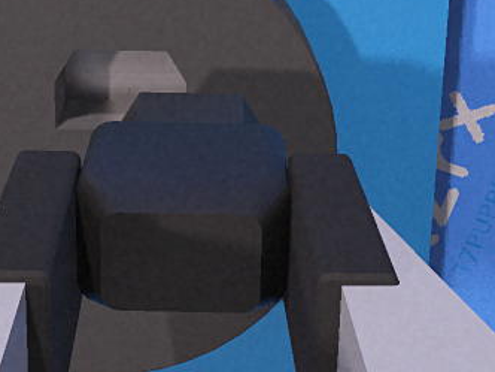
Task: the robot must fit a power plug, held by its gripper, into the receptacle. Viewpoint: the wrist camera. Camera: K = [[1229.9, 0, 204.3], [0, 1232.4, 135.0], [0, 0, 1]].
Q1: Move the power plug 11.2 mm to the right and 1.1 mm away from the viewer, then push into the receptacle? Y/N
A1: No. That move goes the wrong way. Swing the power plug's tail end 3 degrees toward the viewer, pivoting on its tip. Move the power plug 11.2 mm to the left and 1.1 mm away from the viewer. Then push it straight in.
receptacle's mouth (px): [120, 90]
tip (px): [190, 134]
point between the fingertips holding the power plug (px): [183, 227]
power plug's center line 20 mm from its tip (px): [186, 189]
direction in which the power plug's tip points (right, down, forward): [0.02, -0.35, 0.94]
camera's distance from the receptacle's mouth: 19.9 cm
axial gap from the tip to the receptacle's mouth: 23.3 mm
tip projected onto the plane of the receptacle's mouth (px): [190, 90]
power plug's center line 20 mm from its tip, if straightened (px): [191, 181]
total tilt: 3 degrees
